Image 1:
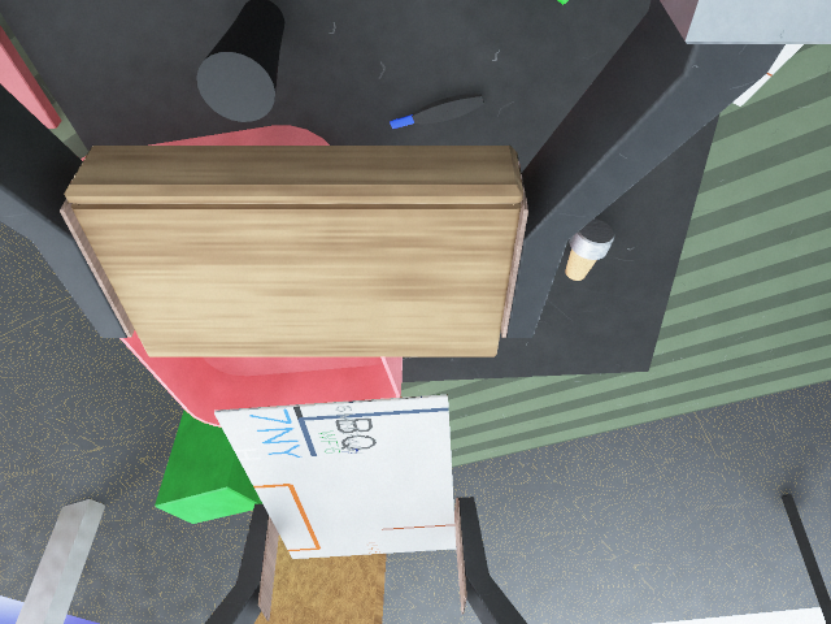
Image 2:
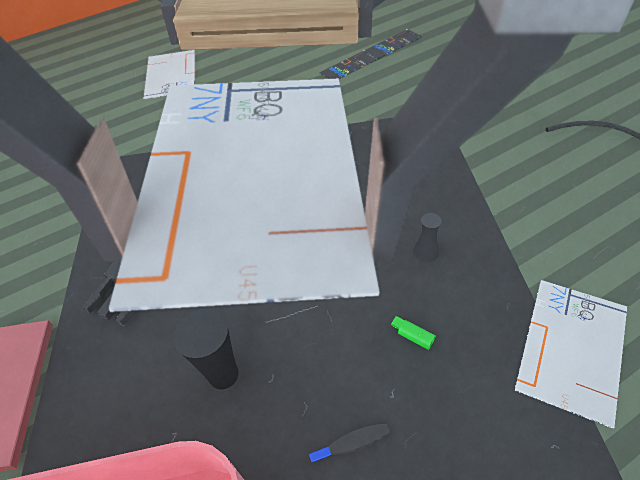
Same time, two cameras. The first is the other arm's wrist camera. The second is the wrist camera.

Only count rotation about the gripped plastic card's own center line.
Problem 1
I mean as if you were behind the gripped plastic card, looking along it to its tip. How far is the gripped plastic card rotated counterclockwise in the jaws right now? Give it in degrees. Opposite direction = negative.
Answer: 0
